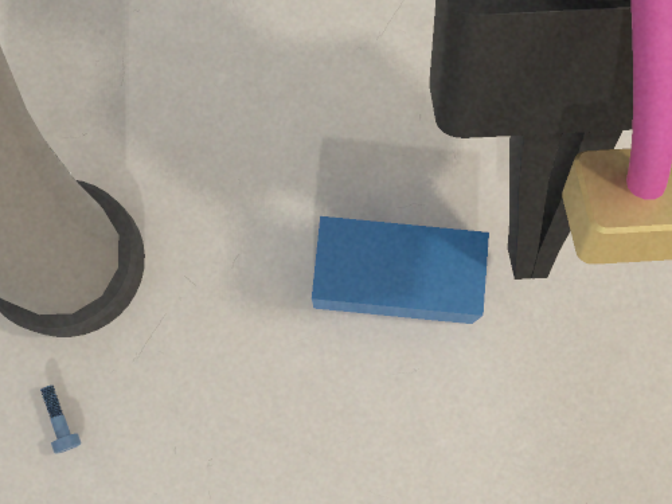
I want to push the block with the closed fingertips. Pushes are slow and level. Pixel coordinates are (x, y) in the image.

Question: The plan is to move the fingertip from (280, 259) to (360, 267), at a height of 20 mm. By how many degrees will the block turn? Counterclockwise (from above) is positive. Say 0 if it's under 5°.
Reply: 0
